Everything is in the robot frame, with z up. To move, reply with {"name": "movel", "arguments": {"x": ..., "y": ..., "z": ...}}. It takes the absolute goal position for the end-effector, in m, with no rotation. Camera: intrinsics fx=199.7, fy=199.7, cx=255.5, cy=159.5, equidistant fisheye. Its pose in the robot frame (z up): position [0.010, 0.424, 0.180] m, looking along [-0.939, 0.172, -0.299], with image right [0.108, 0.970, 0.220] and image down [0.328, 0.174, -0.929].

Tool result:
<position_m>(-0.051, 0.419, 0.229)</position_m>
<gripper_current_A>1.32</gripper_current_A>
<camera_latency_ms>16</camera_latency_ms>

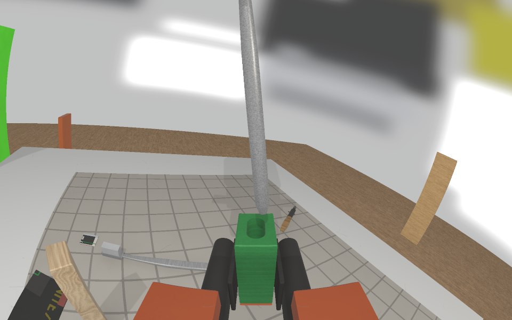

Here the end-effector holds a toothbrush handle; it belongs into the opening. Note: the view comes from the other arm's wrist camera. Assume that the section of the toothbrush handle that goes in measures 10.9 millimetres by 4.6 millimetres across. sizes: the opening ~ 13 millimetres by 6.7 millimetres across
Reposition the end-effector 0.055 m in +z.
{"name": "movel", "arguments": {"x": -0.051, "y": 0.419, "z": 0.284}}
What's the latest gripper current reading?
1.32 A
